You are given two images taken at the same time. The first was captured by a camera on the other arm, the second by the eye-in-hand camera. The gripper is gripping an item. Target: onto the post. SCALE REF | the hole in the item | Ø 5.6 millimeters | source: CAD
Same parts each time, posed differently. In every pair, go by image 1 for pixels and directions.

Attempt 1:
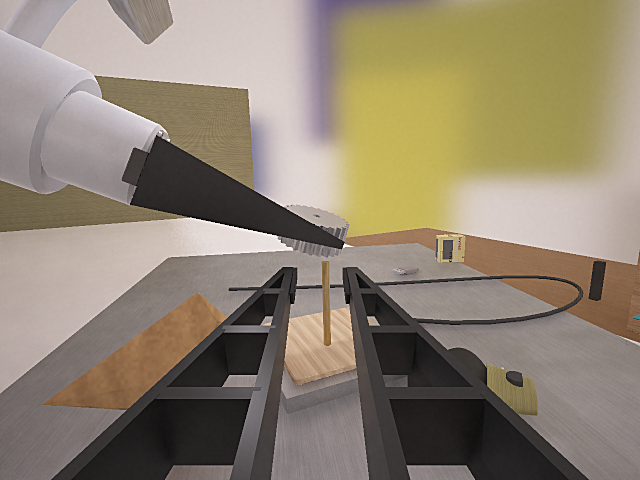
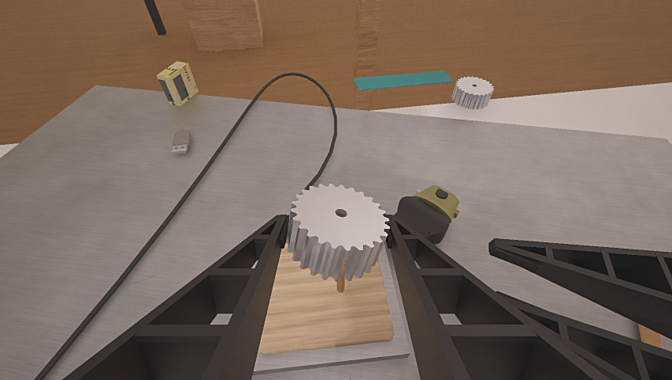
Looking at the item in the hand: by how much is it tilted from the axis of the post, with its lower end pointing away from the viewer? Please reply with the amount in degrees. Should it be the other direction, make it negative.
8.0
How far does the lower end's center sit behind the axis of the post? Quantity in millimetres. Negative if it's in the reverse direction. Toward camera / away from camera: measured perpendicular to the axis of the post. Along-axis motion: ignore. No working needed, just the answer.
1.8
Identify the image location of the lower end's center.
(309, 242)
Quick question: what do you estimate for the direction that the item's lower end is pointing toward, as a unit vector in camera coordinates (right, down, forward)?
[-0.26, 0.91, 0.31]
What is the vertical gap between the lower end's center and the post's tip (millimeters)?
13.0 mm

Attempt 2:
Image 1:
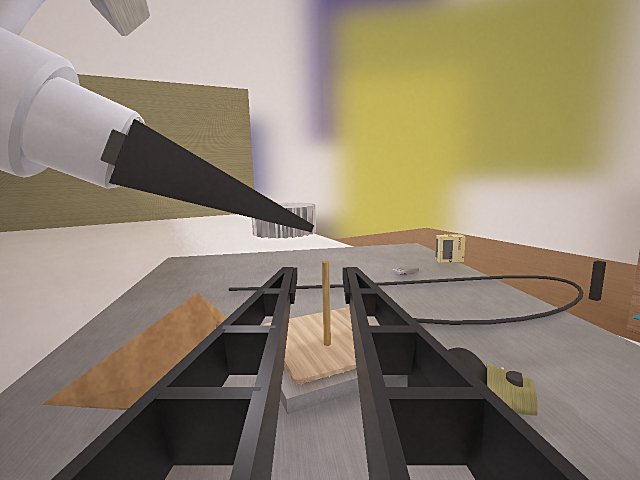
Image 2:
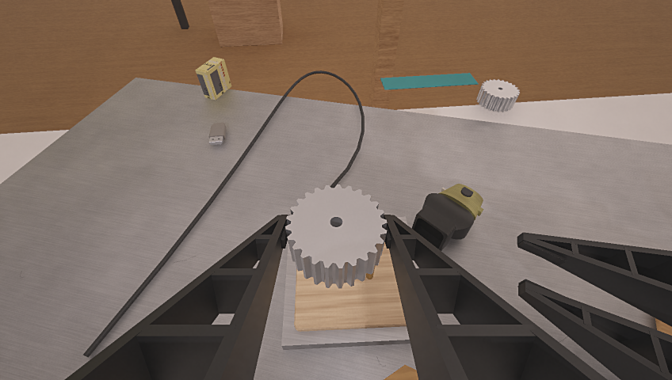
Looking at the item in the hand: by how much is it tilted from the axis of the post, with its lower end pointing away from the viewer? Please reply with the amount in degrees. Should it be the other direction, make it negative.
0.0
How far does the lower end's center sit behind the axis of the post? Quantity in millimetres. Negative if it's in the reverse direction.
16.6
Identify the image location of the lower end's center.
(284, 232)
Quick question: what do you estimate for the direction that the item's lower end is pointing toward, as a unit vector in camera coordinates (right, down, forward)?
[0.03, 0.98, 0.19]
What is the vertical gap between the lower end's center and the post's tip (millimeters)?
18.1 mm

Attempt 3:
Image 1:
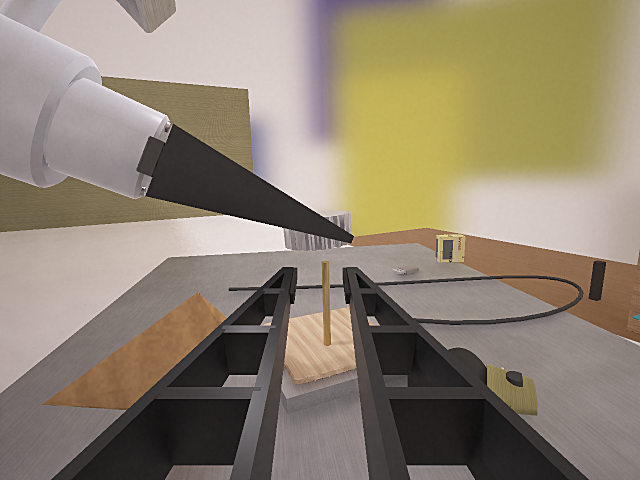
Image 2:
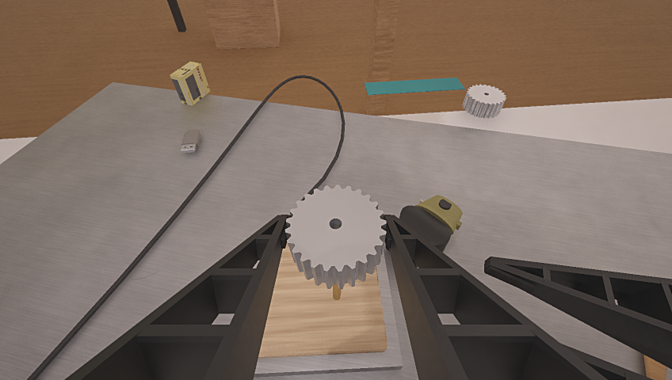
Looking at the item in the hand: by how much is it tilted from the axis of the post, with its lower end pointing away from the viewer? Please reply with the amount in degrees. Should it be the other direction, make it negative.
-1.0
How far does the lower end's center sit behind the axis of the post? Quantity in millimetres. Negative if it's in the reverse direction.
-1.6
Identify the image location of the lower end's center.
(319, 243)
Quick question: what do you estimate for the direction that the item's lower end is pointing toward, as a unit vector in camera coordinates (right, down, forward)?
[0.09, 0.98, 0.18]
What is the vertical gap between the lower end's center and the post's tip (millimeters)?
13.1 mm
